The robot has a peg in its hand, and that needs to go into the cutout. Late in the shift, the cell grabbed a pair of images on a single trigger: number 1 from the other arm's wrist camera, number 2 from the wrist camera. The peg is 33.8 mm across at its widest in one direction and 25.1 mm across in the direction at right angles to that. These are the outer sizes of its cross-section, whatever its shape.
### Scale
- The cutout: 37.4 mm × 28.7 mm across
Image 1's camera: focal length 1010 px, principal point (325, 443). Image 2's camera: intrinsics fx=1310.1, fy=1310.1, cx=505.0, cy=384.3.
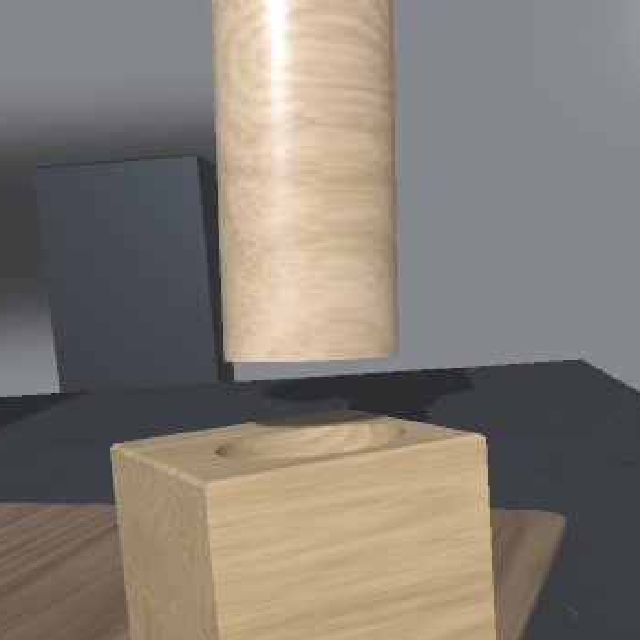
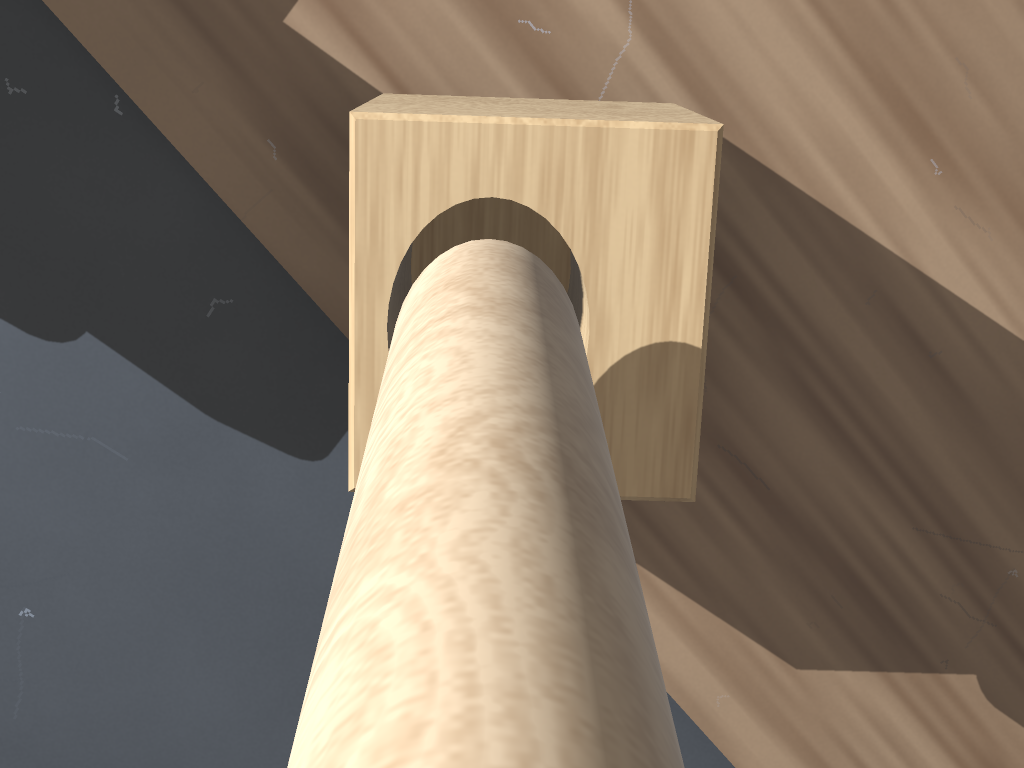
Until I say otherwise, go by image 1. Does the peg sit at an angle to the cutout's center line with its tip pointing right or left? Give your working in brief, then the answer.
Tip at (312, 356)
50 mm back along its center line: (305, 74)
If it were straight, that would be at (291, 73)
The difference has a component of 13.8 px right
At about 5.66 px/mm, that's 13.8 / 5.66 = 2.4 mm
Its tail end leans asin(2.4 / 50) = 3° that way, so its tip points left
So: Left
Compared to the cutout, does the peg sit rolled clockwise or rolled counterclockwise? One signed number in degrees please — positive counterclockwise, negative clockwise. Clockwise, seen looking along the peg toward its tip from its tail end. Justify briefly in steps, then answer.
Across its tip, its midline runs from (229, 361) to (388, 352)
Matched to the cutout, that would run from (229, 361) to (389, 352)
So it's rolled about 1° counterclockwise
So: 1
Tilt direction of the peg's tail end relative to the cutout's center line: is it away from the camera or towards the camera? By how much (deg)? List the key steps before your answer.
If it were straight, the peg would be seen about 85° from end-on
It's seen about 87° from end-on
Its tail end leans 87 - 85 = 2° away from the camera, so its tip points towards the camera
So: 2 deg away
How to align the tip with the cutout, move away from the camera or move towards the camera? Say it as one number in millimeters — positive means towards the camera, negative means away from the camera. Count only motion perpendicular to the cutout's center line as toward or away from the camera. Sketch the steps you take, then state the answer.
Image 1: tip at (312, 356), cutout at (312, 440)
Image 2: tip at (487, 366), cutout at (488, 329)
Let g be the gap along the axis, d the offset away from image 1's camera, and s the offset to the right in image 1
s ≈ 1.2 mm
In image 1 it looks 15.4 mm out along the axis: 0.98 g + 0.17 d = 15.4
In image 2 it looks 0.0 mm across the axis (right is positive): 0.89 d - 0.45 s = 0.0
Solving: g = 15.6 mm, d = 0.6 mm
So: 0.6
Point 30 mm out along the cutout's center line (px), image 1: (299, 278)
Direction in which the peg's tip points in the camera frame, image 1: [0.02, 0.99, 0.14]
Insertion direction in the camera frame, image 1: [0.07, 0.98, 0.18]
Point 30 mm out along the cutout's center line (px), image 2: (486, 384)
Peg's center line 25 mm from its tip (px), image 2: (486, 434)
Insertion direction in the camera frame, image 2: [0.00, -0.26, 0.97]
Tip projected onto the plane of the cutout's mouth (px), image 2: (488, 339)
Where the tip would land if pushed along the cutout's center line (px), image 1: (318, 439)
